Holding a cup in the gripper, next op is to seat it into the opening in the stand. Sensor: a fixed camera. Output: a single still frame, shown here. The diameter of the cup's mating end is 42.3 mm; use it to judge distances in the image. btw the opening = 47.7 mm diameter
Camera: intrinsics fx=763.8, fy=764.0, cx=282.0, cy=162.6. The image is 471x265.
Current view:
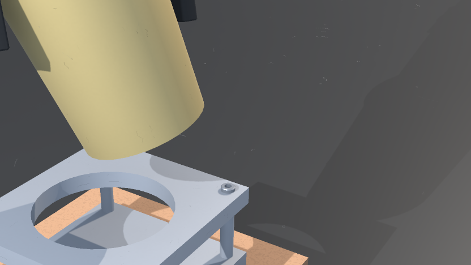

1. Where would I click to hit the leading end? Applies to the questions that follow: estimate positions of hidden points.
[144, 124]

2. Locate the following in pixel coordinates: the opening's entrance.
[104, 207]

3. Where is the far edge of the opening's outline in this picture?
[104, 171]

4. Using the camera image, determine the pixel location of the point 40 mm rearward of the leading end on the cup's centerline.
[94, 14]

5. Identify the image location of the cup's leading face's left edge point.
[85, 147]

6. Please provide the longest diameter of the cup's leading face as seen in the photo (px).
127 px

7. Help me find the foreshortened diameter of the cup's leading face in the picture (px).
47 px

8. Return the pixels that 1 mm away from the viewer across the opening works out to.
1.6

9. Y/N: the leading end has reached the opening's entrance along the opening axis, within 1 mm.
No

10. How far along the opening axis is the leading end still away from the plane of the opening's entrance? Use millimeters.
26.4 mm

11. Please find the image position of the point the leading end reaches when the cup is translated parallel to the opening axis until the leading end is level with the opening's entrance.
[147, 191]

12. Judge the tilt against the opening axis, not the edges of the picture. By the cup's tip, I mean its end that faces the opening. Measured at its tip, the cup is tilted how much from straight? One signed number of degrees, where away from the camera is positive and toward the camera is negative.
-4.5°

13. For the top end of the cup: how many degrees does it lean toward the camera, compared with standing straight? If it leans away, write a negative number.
-4.5°

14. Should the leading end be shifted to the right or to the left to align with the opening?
Left

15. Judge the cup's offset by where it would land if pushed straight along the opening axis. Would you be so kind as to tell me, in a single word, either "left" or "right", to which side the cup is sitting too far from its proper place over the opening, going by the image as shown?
right

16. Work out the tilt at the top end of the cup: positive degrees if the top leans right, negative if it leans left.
-20.5°

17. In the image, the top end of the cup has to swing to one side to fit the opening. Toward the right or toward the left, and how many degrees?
Toward the right, 20.5°

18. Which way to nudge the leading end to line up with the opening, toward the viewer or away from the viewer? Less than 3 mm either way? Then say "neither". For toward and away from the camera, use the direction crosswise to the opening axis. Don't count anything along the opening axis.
Toward

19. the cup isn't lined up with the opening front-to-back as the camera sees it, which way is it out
back, away from the camera
